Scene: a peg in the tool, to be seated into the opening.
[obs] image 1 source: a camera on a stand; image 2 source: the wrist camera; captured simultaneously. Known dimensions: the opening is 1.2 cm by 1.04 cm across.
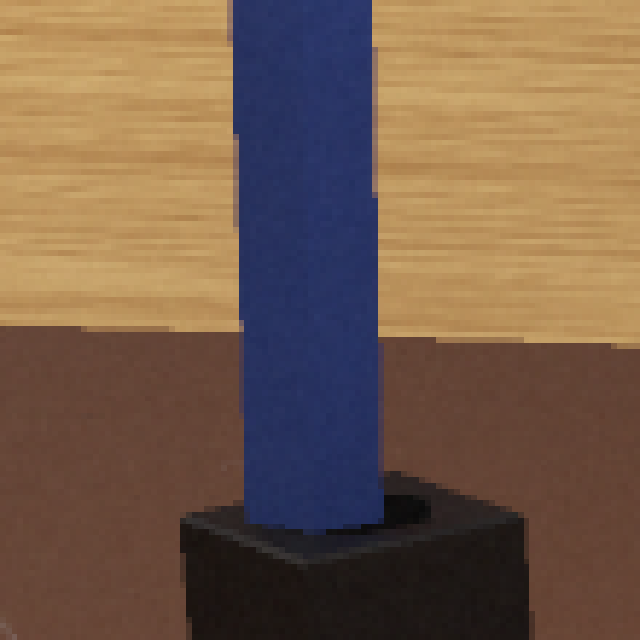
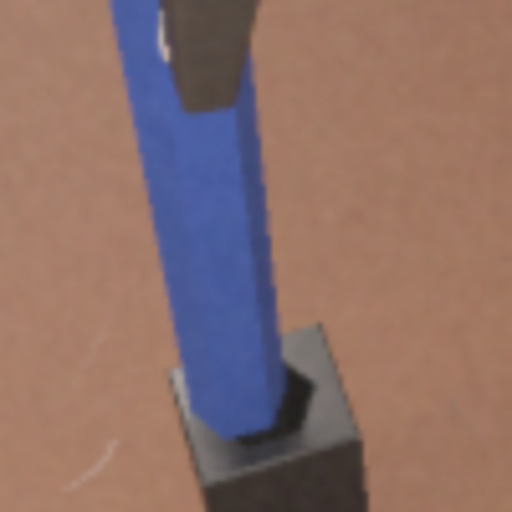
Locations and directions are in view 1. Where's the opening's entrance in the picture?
(351, 513)
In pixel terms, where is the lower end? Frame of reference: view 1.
(314, 511)
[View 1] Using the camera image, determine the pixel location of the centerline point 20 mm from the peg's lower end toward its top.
(306, 214)
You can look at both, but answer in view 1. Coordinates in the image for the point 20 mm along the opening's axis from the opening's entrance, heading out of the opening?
(330, 216)
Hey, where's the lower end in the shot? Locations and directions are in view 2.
(237, 398)
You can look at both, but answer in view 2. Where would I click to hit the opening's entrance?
(261, 401)
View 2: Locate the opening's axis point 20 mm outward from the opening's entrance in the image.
(236, 266)
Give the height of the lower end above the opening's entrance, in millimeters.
0.4
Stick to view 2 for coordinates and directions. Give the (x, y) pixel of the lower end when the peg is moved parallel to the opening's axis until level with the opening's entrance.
(238, 401)
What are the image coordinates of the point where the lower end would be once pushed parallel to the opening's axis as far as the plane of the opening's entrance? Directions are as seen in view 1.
(314, 516)
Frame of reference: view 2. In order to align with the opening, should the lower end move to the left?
No
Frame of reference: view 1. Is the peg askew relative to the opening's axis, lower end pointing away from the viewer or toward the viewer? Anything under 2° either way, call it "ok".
ok
